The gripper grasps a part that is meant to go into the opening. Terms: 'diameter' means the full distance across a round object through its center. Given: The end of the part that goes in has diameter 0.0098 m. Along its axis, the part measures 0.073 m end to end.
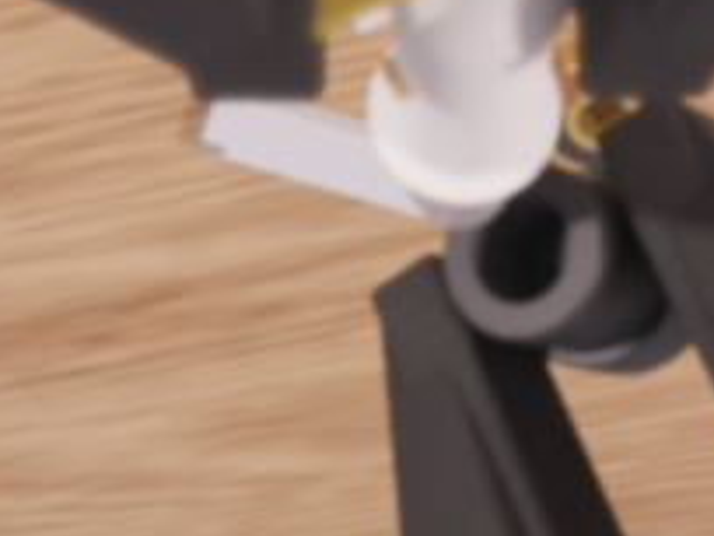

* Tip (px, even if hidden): (457, 177)
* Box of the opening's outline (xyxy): [470, 192, 570, 305]
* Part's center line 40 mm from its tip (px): (471, 43)
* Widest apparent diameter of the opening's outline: 114 px
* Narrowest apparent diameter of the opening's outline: 98 px
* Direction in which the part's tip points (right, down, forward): [0.01, 0.22, 0.97]
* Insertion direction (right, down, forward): [0.54, 0.15, 0.83]
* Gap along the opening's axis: 8.8 mm
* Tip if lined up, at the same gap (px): (474, 235)
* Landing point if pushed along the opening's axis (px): (502, 192)
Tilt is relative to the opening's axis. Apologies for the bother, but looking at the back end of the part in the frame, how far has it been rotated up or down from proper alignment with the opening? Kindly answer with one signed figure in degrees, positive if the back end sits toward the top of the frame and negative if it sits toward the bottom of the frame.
+13°
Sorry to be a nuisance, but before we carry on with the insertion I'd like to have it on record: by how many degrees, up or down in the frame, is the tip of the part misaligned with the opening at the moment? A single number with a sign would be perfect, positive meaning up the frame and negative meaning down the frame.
-13°
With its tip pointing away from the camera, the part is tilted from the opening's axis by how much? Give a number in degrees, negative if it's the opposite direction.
30
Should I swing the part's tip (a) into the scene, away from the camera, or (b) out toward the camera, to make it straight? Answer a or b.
b
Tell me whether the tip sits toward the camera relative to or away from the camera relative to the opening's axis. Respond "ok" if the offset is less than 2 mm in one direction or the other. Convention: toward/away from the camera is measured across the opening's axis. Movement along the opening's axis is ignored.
Away
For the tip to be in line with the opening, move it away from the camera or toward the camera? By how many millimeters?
Toward, 3.7 mm
